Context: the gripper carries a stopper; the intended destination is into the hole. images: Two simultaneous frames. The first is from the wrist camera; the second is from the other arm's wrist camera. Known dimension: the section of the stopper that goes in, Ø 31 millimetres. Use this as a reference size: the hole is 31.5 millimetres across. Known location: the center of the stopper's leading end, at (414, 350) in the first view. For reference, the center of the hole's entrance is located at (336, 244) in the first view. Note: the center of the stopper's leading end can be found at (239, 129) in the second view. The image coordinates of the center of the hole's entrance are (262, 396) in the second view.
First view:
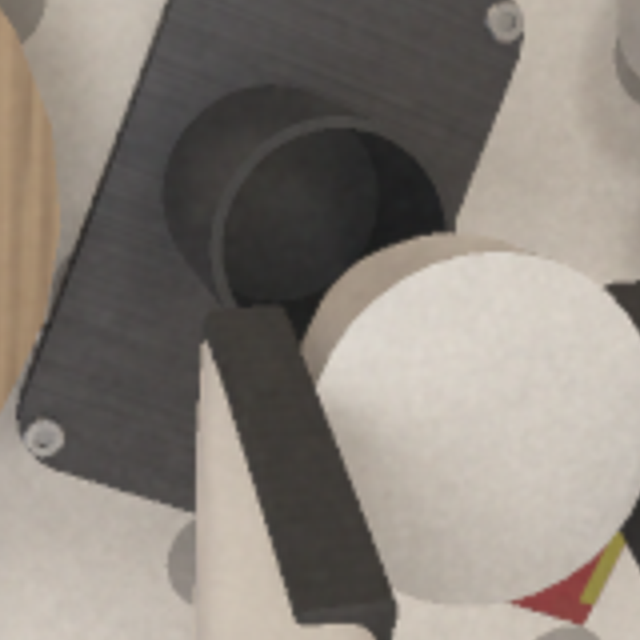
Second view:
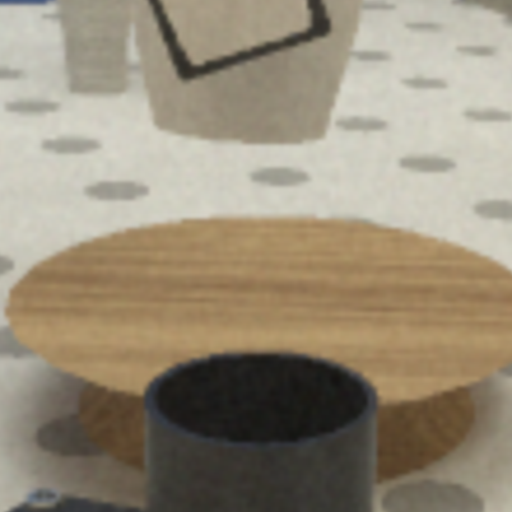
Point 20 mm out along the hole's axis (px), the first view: (381, 279)
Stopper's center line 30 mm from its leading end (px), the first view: (485, 432)
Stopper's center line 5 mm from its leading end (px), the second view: (241, 92)
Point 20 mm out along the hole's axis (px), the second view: (262, 268)
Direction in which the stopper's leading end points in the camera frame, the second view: [-0.09, 0.94, 0.32]
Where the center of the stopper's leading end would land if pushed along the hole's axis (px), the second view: (241, 389)
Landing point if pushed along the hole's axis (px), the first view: (319, 268)

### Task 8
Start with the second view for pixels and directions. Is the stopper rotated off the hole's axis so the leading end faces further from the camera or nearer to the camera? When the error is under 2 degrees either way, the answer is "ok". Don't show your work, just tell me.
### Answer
Nearer

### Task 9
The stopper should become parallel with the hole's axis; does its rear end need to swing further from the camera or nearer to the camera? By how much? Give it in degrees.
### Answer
Nearer, 6 degrees

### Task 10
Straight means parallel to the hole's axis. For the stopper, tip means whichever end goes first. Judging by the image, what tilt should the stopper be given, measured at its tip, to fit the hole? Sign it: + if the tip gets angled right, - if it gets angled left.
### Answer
3°

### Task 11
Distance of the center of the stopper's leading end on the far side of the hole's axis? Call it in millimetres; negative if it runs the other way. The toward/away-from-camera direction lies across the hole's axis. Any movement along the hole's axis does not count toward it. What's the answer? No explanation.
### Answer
2
